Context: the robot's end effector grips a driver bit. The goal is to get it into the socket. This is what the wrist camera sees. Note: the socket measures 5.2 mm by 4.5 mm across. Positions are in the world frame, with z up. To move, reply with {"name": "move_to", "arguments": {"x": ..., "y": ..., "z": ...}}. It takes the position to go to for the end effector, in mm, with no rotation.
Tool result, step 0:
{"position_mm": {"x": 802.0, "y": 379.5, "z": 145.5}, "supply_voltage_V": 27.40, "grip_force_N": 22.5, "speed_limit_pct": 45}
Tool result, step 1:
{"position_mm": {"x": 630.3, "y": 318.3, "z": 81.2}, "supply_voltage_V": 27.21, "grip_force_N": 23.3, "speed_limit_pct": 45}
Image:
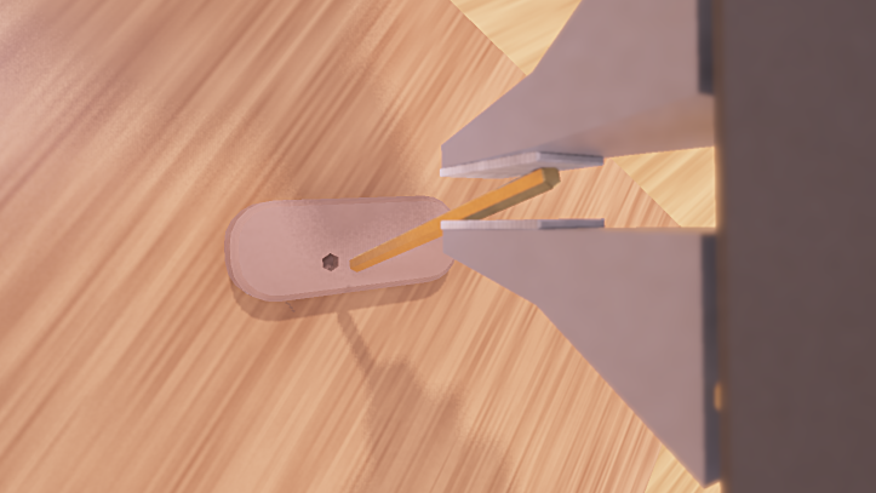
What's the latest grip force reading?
23.3 N
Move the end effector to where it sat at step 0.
{"name": "move_to", "arguments": {"x": 802.0, "y": 379.5, "z": 145.5}}
